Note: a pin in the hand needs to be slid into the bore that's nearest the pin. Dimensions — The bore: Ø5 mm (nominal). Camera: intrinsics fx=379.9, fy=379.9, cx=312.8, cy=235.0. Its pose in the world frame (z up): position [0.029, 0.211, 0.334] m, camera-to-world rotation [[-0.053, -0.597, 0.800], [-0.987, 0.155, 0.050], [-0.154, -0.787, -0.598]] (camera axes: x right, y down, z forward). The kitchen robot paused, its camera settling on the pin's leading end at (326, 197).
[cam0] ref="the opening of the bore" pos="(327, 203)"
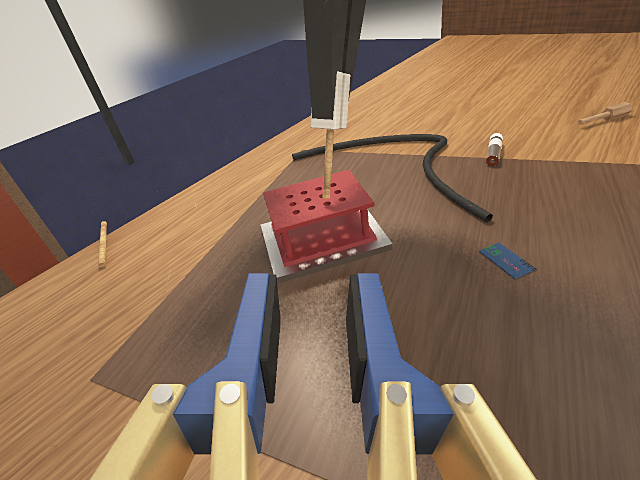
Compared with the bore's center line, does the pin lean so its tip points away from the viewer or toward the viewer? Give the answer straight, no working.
toward
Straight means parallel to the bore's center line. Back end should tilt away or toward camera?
toward
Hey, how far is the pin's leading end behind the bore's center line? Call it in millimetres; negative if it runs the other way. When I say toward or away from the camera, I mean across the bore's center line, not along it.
-1
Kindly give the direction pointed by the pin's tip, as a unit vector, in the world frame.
[-0.29, 0.21, -0.93]
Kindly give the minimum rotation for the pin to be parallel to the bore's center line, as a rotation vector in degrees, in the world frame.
[-12, -17, 0]
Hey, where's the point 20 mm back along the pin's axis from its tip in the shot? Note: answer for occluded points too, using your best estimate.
(328, 166)
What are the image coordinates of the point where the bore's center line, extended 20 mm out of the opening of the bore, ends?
(322, 176)
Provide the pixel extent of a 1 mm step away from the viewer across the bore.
0.8
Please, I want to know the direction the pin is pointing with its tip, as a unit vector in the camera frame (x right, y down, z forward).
[-0.05, 0.94, 0.33]
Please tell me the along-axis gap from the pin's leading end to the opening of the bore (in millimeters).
5
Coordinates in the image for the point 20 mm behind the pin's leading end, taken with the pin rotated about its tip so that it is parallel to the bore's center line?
(321, 169)
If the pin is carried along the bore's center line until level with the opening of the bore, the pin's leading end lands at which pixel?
(327, 204)
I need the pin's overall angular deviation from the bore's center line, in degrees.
21
